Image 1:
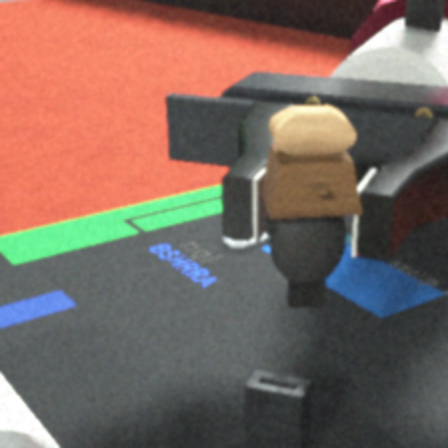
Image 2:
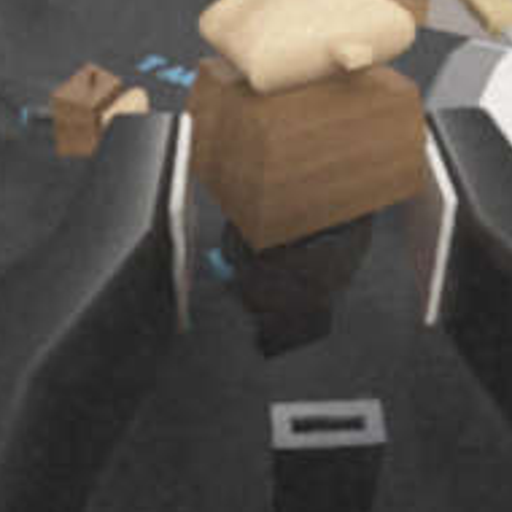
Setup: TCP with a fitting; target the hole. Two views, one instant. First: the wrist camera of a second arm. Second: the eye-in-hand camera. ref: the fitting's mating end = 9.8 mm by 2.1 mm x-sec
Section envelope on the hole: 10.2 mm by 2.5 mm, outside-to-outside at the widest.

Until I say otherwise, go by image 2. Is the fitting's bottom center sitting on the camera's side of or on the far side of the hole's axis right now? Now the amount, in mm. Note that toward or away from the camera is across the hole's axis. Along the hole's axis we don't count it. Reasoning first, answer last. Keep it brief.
Image 2: bottom at (293, 344), hole at (328, 423)
Image 1: bottom at (306, 305), hole at (278, 383)
Let g be the gap along the axis, d the offset away from image 2's camera, and s the offset to the right in image 2
s ≈ -5.6 mm
In image 2 it looks 10.4 mm out along the axis: 0.61 g + 0.79 d + 0.03 s = 10.4
In image 1 it looks 20.5 mm out along the axis: 0.84 g - 0.49 d + 0.23 s = 20.5
Solving: g = 23.3 mm, d = -4.6 mm
Final answer: Camera's side, 4.6 mm
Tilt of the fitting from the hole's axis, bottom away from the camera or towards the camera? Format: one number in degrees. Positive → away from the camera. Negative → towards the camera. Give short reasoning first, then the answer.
If it were straight, the fitting would be seen about 43° from end-on
It's seen about 43° from end-on
Its top leans 43 - 43 = 0°
Final answer: 0
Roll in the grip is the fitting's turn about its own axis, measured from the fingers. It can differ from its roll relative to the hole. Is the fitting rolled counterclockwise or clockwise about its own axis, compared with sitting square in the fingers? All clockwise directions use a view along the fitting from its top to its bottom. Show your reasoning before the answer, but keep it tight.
Across its bottom, its midline runs from (261, 355) to (324, 332)
Square in the fingers, that would run from (257, 344) to (329, 342)
So it's rolled about 26° counterclockwise
Final answer: Counterclockwise
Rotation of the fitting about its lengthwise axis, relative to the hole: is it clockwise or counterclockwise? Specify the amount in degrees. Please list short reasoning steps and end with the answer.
Across its bottom, its midline runs from (261, 355) to (324, 332)
Matched to the hole, that would run from (257, 344) to (329, 342)
So it's rolled about 26° counterclockwise
Final answer: Counterclockwise, 26 degrees
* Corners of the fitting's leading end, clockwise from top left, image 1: (288, 304), (322, 303), (323, 306), (289, 308)
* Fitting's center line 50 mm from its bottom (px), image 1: (312, 115)
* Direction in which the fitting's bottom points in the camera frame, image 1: [0.00, 0.86, 0.51]
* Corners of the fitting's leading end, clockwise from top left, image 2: (258, 350), (320, 327), (328, 336), (265, 360)
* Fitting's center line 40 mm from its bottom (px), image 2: (305, 83)
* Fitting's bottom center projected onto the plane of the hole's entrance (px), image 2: (287, 443)
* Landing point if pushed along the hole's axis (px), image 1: (303, 380)
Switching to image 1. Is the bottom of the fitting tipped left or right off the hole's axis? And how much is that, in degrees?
0 degrees
